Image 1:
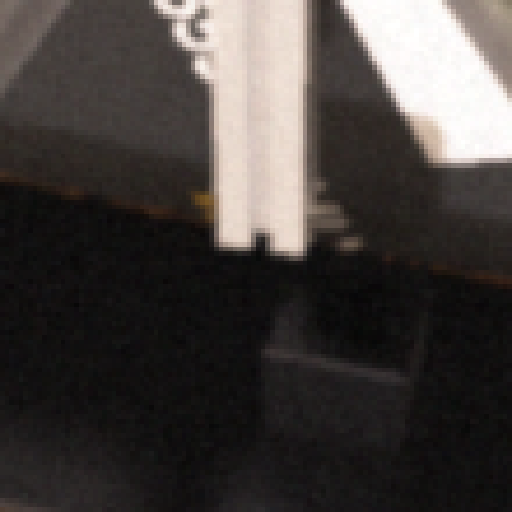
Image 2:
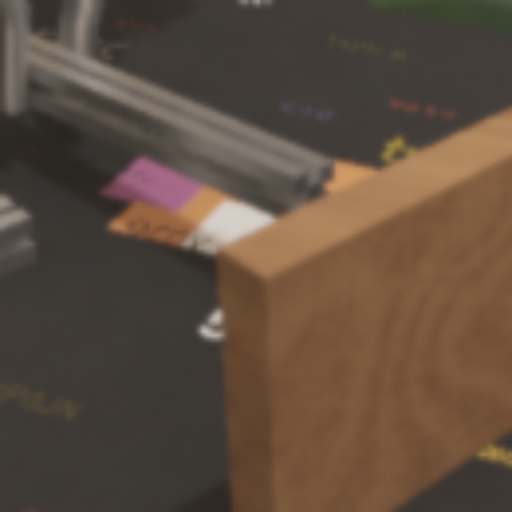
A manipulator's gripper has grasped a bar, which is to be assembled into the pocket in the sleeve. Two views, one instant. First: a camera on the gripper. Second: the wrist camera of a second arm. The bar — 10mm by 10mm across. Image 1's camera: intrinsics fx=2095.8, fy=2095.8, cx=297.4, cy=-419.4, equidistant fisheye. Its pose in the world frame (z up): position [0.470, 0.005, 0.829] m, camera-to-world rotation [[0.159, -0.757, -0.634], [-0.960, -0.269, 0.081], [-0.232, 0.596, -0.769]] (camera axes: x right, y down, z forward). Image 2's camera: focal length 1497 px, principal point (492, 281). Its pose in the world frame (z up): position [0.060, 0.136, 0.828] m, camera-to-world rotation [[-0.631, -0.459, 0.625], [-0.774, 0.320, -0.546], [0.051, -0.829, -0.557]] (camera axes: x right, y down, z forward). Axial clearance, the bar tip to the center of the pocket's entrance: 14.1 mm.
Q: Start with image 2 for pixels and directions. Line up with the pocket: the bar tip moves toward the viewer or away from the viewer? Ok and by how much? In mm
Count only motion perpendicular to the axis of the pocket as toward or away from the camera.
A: away, 7.2 mm

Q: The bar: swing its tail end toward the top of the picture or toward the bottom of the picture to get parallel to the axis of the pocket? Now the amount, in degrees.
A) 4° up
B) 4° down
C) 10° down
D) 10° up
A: A

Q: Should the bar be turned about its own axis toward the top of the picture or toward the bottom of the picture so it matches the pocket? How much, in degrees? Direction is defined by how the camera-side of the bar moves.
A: down, 5°

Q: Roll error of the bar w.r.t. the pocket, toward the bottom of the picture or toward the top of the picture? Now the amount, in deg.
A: up, 5°

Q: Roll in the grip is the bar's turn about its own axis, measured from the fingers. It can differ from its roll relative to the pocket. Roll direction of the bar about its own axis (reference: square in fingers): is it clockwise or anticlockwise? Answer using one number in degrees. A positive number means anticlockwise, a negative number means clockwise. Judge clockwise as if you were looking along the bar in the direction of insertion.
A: -9

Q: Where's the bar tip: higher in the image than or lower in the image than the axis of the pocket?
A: lower

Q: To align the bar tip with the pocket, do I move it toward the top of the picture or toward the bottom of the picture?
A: up

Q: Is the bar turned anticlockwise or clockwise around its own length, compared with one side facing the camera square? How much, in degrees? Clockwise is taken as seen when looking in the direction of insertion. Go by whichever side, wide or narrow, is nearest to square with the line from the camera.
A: Unclear from this view: somewhere between 45° clockwise and 17° clockwise. I'd look again from closer, or from another side.
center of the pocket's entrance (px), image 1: (349, 307)
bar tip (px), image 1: (268, 217)
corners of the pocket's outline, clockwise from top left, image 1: (318, 265), (399, 281), (382, 350), (299, 333)
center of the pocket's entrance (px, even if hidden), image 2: (412, 196)
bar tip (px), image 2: (315, 194)
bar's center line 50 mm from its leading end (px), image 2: (141, 118)
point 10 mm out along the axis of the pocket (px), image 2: (374, 175)
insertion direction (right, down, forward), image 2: [0.74, 0.41, -0.54]
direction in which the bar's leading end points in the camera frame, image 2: [0.76, 0.34, -0.55]
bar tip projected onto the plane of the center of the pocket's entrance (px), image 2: (369, 225)
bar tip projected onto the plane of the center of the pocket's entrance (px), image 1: (267, 280)
